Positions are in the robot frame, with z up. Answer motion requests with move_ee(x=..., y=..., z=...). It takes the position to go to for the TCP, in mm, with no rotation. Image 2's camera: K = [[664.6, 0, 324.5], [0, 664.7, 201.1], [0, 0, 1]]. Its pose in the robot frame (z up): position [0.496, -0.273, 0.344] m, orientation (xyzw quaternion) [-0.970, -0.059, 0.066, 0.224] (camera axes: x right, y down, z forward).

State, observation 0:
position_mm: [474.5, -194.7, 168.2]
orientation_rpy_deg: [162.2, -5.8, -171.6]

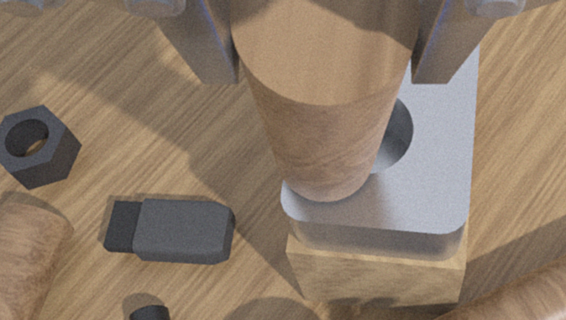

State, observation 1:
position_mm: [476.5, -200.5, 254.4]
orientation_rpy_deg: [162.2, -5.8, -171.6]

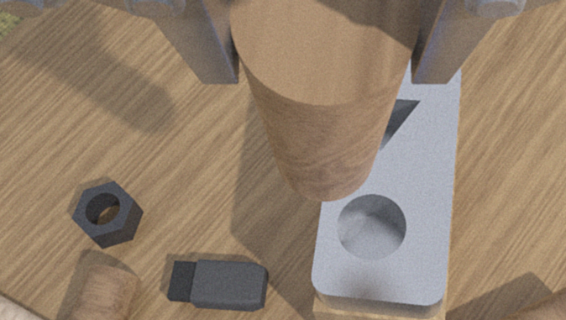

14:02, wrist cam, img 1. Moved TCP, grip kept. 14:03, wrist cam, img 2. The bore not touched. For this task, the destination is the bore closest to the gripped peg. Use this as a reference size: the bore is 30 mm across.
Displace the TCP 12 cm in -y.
move_ee(x=476.5, y=-320.5, z=254.4)
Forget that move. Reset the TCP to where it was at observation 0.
move_ee(x=474.5, y=-194.7, z=168.2)
